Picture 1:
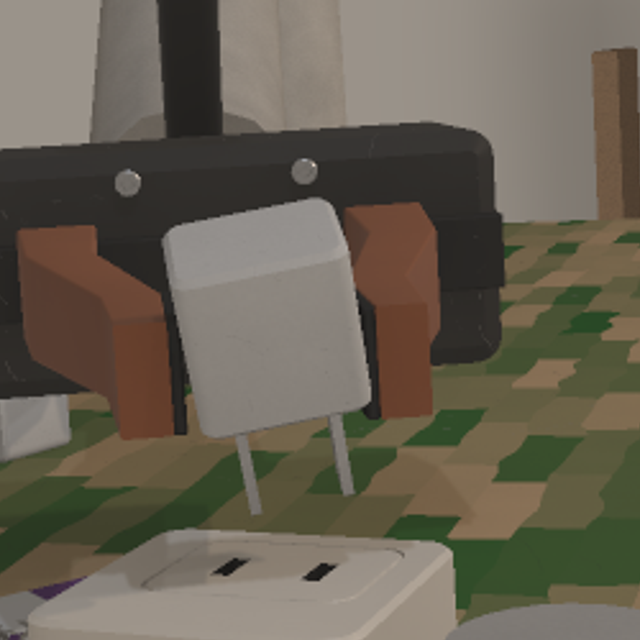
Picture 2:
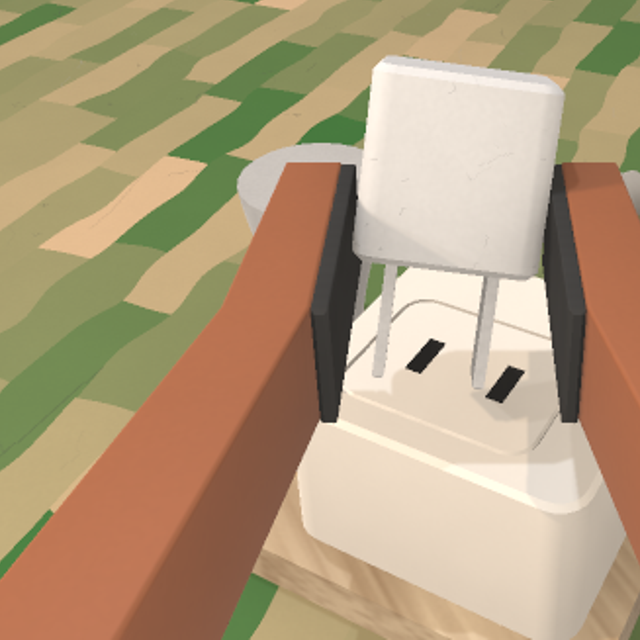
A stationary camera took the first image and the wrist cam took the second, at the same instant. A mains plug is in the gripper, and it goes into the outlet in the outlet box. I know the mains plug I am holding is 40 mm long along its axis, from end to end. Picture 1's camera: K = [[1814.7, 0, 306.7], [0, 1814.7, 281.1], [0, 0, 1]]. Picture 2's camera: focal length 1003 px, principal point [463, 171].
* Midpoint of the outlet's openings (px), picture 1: [274, 569]
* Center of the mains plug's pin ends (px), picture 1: [300, 493]
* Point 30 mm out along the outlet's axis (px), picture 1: [260, 344]
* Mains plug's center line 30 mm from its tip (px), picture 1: [264, 303]
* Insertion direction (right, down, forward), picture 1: [0.06, 0.99, 0.13]
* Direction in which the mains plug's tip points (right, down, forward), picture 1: [0.15, 0.87, 0.47]
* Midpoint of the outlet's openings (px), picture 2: [464, 369]
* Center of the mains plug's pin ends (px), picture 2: [427, 375]
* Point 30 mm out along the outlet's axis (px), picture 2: [465, 186]
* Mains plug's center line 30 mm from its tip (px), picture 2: [458, 146]
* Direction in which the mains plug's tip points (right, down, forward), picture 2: [-0.13, 0.98, 0.17]
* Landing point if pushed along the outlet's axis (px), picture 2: [428, 418]
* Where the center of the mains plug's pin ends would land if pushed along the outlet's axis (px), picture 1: [303, 546]
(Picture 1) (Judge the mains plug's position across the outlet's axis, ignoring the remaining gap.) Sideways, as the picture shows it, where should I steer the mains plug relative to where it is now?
Further left
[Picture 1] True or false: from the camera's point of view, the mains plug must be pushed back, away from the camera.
False
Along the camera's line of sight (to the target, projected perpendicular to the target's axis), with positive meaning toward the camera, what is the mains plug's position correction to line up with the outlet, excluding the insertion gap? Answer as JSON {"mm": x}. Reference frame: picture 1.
{"mm": 10.0}
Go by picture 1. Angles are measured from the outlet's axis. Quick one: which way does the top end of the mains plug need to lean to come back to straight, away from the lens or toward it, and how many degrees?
Away from the lens, 20°
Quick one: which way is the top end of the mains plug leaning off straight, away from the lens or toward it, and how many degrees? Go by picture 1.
Toward the lens, 20°
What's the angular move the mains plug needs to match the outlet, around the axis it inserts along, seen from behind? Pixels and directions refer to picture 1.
28 degrees clockwise
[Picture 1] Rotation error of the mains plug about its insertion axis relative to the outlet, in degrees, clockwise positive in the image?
-28
